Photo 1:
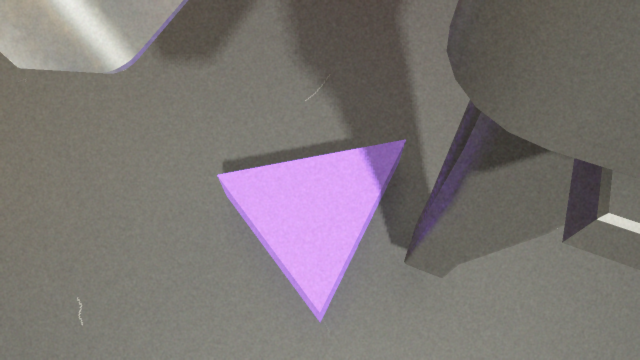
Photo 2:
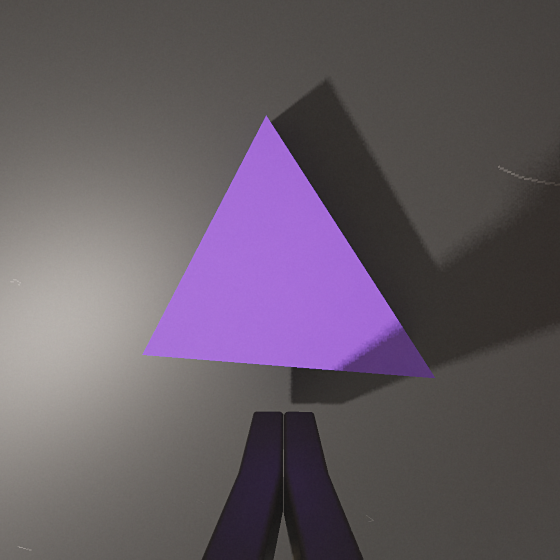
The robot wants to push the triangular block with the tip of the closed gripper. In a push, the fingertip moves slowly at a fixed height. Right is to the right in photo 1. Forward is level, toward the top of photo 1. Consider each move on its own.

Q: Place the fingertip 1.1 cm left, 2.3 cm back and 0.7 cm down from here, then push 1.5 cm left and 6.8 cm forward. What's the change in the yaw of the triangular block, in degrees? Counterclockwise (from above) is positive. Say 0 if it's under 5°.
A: 28

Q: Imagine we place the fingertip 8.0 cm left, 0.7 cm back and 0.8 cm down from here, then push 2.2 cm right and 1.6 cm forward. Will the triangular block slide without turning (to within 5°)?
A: Yes.

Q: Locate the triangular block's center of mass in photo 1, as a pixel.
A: (315, 212)

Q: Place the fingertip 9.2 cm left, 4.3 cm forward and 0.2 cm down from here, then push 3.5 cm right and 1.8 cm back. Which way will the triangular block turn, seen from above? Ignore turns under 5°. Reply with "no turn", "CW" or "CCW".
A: CCW

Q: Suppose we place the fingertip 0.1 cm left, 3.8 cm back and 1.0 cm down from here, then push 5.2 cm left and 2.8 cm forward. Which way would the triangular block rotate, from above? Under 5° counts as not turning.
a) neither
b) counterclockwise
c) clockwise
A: c

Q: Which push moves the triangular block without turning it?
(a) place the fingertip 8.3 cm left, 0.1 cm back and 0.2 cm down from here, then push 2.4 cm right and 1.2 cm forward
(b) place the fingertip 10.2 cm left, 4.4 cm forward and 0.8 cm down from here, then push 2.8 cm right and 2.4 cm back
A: (a)
